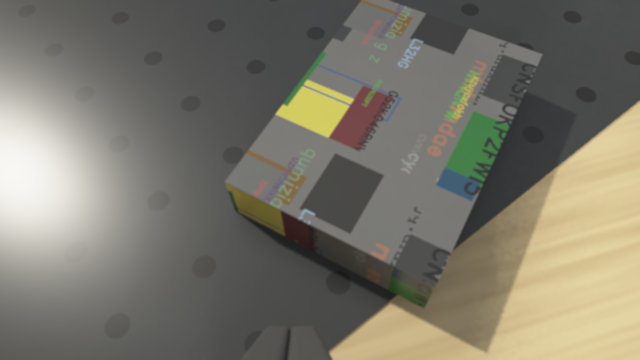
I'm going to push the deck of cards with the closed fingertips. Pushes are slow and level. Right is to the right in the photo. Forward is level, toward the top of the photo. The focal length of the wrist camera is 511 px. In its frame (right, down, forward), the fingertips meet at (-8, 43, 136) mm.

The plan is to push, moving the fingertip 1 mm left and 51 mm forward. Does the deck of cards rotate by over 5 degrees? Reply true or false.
true

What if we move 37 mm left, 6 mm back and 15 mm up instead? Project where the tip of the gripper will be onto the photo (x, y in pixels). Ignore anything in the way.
(129, 353)

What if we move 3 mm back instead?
(291, 355)
